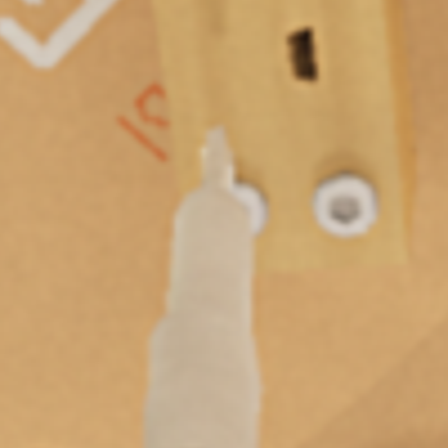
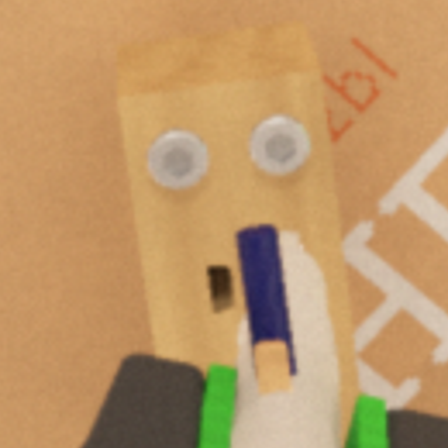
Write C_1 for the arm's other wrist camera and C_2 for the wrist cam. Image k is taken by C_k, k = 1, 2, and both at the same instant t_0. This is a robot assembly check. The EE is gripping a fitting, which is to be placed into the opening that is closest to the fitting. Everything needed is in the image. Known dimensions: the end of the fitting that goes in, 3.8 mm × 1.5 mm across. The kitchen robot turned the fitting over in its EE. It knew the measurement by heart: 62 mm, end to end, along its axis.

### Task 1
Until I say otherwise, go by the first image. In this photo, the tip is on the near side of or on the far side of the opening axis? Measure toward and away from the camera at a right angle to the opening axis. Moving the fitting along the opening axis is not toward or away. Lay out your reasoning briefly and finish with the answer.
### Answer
The first image: tip at (219, 149), opening at (302, 55)
The second image: tip at (292, 253), opening at (221, 288)
Let g be the gap along the axis, d the offset away from the first image's camera, and s the offset to the right in the first image
s ≈ -4.0 mm
In the first image it looks 7.8 mm out along the axis: 0.37 g + 0.93 d + 0.03 s = 7.8
In the second image it looks -1.9 mm out along the axis: 0.35 g - 0.88 d - 0.33 s = -1.9
Solving: g = 6.1 mm, d = 6.1 mm
=> far side
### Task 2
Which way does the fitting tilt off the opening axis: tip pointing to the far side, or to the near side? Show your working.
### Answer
If it were straight, the fitting would be seen about 25° from end-on
It's seen about 29° from end-on
Its tail end leans 29 - 25 = 4° to the far side, so its tip points to the near side
=> near side
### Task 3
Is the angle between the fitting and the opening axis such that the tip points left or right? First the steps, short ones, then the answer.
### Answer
Tip at (219, 149)
30 mm back along its center line: (204, 392)
If it were straight, that would be at (158, 354)
The difference has a component of 54.2 px right
At about 16.97 px/mm, that's 54.2 / 16.97 = 3.2 mm
Its tail end leans asin(3.2 / 30) = 6° that way, so its tip points left
=> left
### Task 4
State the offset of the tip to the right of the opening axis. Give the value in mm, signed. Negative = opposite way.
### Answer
-4.0
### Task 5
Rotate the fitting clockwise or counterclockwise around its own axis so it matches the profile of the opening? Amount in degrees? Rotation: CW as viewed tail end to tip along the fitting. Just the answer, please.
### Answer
0°
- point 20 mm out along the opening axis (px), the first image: (275, 169)
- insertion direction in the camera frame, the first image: [0.10, -0.41, 0.91]
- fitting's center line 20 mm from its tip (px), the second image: (290, 326)
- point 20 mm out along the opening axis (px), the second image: (235, 384)
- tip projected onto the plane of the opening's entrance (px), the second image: (286, 228)
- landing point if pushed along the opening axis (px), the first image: (228, 116)
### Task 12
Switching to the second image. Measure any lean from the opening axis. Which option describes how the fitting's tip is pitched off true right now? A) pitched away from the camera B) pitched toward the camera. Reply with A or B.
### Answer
A
